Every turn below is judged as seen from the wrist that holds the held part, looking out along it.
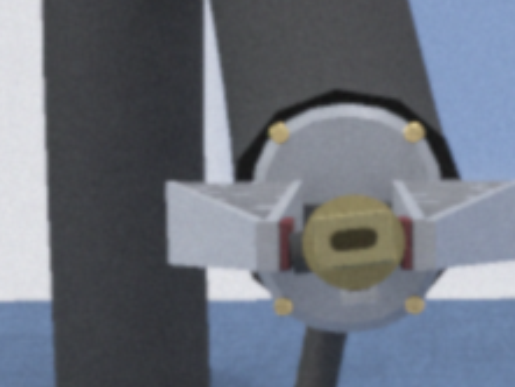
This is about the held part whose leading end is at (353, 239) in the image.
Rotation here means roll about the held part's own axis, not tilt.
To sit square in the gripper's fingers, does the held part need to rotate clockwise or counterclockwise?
Counterclockwise
